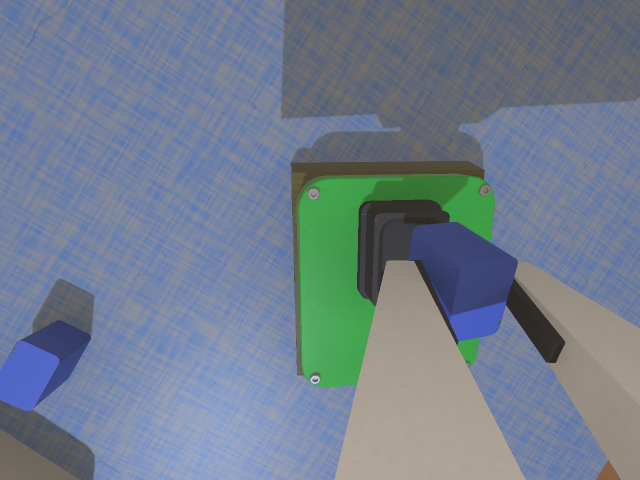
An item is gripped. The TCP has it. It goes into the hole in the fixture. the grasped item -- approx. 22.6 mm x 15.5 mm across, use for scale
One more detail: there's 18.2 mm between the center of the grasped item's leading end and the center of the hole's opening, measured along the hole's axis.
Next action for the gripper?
Tilt the item's rear end 9 deg to the left and 11 deg toward the top of the picture, pivoting on its leading end. Shift the item 6 mm toward the bottom of the picture. Then push it straight in.

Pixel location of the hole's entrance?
(410, 260)

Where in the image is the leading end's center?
(431, 259)

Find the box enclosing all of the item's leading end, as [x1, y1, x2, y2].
[403, 221, 462, 295]

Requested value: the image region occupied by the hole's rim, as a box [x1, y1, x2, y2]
[382, 222, 438, 296]

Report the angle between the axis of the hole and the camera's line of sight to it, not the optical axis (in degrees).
27 deg

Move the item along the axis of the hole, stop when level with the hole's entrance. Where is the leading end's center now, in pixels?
(409, 243)
